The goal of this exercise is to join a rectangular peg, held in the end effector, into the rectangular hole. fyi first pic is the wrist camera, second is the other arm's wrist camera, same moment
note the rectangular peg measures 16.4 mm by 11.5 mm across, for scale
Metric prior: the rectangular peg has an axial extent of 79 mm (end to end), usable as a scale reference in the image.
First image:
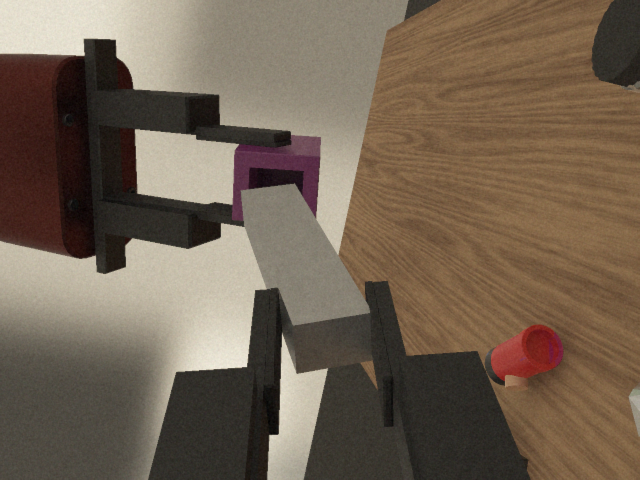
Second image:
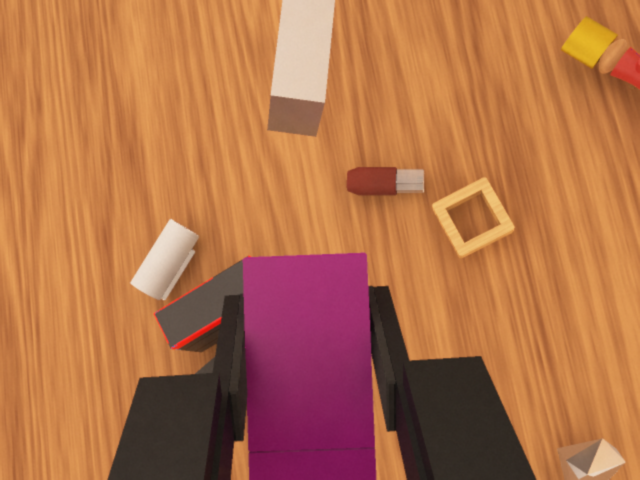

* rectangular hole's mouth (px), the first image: (275,188)
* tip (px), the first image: (269,204)
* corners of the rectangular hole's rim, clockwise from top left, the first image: (249,167), (303,171), (301,210), (247,206)
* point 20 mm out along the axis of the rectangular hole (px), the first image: (271,201)
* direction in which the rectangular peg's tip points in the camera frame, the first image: [-0.23, -0.40, 0.89]
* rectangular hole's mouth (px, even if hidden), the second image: (307,258)
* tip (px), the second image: (294,117)
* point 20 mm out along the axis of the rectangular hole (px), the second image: (304,168)
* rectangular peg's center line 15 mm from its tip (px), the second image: (301,58)
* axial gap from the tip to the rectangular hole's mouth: 31.5 mm
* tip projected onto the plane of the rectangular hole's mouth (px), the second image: (299,259)
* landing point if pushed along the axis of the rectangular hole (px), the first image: (276,184)

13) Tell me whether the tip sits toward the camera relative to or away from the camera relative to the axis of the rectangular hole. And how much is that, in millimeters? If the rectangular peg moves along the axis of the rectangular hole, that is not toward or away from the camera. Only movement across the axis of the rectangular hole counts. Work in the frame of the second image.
0.1 mm away

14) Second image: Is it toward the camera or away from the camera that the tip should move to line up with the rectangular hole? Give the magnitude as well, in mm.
0.1 mm toward

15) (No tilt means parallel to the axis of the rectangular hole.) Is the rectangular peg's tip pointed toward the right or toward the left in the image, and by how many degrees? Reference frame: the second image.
Toward the left, 8°

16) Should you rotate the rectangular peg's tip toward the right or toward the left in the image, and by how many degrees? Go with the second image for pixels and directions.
Toward the right, 8°

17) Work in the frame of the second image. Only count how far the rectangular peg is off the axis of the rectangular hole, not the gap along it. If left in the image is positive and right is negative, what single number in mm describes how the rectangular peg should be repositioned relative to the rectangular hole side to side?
-1.7 mm

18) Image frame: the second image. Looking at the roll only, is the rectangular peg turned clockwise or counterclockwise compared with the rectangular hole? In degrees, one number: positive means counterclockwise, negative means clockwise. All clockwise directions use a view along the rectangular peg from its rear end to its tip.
8

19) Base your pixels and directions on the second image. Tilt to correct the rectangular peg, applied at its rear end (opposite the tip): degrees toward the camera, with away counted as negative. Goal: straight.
14°

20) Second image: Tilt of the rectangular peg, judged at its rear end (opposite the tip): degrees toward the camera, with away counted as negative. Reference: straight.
-14°

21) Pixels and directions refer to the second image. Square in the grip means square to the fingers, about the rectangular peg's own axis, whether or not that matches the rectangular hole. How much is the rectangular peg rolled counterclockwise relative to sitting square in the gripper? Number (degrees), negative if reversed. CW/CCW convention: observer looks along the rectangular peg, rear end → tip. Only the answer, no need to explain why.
-1
